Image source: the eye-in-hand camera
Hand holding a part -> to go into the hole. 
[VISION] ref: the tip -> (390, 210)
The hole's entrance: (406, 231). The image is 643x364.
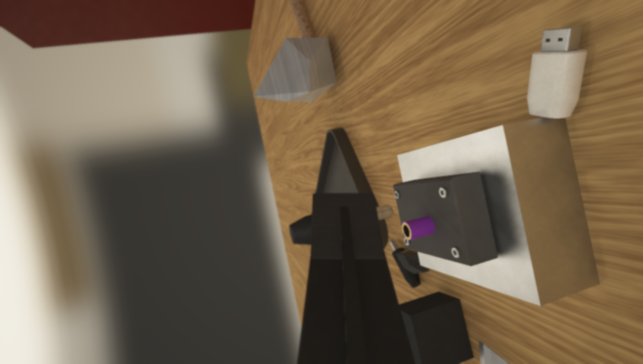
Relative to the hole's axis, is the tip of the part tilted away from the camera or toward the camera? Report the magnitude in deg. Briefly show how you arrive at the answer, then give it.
If it were straight, the part would be seen about 65° from end-on
It's seen about 65° from end-on
Its tail end leans 65 - 65 = 0°
=> 0 deg
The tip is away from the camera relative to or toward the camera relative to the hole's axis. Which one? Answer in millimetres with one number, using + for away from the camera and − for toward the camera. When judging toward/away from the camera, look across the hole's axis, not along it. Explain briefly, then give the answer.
Tip at (390, 210), hole at (406, 231)
Gap along the axis ≈ 10.6 mm
Pushed straight in, it lands at (413, 204)
Its miss has a component of 13.7 px toward the camera
Scale that way ≈ 1.05 px/mm
Offset = 13.7 / 1.05 = 13.0 mm
=> -13.0
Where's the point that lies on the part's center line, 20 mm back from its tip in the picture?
(346, 221)
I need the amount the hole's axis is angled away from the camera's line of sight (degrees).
64
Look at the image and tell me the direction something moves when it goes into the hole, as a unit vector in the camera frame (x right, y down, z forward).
[0.95, -0.20, 0.25]
